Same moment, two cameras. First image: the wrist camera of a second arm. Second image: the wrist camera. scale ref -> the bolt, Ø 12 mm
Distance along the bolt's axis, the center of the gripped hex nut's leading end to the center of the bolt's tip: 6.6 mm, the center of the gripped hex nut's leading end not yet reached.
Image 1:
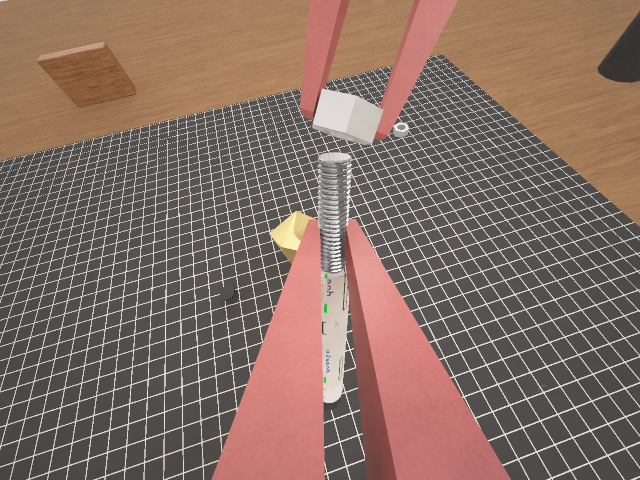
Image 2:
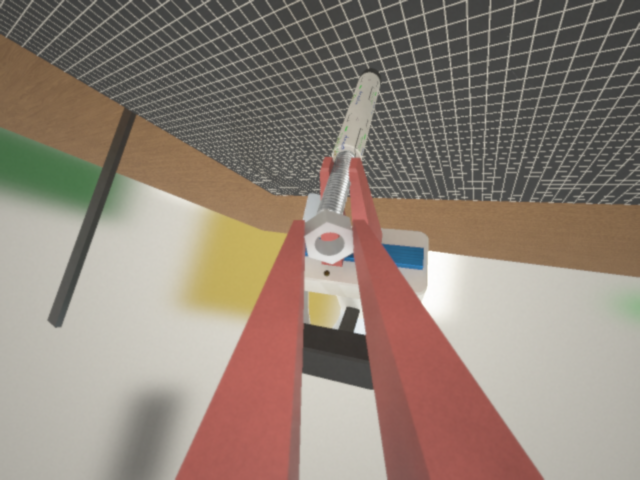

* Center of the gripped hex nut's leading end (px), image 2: [328, 230]
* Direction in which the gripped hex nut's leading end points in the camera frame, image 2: [-0.02, -0.61, 0.79]
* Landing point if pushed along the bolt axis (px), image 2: [331, 219]
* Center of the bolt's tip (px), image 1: [334, 156]
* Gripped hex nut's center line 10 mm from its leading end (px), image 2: [329, 244]
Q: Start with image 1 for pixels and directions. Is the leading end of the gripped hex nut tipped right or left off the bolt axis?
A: Left
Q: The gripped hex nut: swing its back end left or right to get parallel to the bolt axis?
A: Left
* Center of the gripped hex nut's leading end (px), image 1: [340, 135]
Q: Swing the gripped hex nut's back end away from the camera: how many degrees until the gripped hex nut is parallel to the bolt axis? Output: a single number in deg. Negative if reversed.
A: -15
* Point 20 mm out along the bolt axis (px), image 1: [336, 88]
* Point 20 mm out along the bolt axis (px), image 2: [317, 254]
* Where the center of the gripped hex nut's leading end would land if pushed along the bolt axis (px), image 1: [339, 156]
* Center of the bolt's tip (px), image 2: [328, 218]
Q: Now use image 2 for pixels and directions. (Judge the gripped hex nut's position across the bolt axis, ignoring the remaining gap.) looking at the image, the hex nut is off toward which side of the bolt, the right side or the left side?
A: the right side
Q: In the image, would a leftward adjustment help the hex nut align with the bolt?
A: Yes
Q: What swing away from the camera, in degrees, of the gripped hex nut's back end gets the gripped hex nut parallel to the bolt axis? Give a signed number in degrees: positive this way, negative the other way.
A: 18
